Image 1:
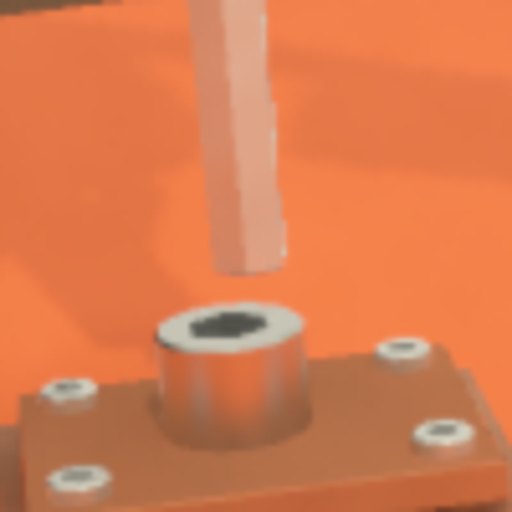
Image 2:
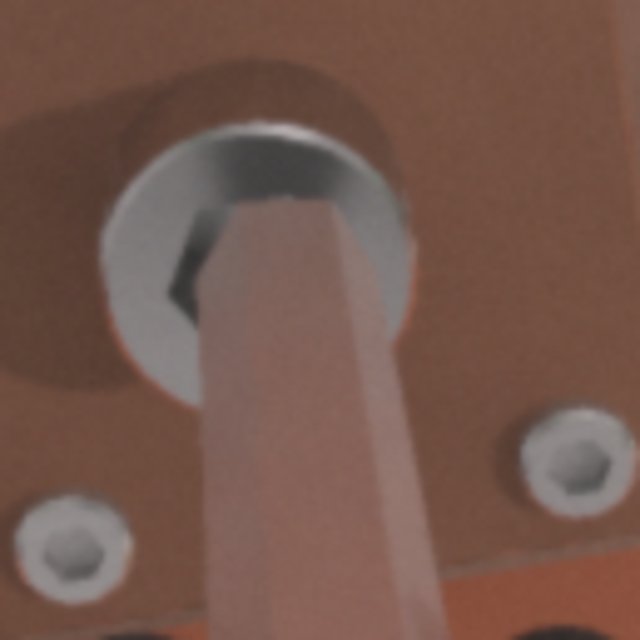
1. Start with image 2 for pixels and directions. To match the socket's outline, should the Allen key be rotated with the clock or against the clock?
against
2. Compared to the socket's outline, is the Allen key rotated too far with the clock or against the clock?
with
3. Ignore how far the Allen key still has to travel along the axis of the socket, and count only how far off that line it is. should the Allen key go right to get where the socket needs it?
no
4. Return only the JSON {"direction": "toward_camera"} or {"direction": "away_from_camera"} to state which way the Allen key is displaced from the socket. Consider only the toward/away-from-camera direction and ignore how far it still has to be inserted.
{"direction": "toward_camera"}
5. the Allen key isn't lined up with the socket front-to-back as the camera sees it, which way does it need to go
back, away from the camera
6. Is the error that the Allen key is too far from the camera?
No
